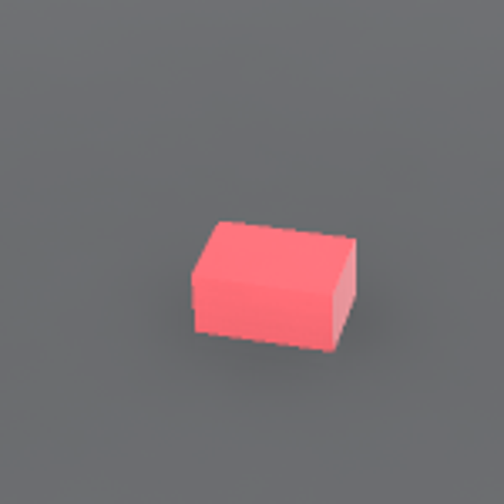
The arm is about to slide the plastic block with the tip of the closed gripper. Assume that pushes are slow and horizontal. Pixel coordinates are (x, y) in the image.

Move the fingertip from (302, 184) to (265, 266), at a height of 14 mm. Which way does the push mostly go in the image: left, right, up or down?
down

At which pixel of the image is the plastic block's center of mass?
(275, 285)

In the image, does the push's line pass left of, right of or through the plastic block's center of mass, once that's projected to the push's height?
Left of it

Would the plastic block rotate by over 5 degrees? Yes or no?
Yes
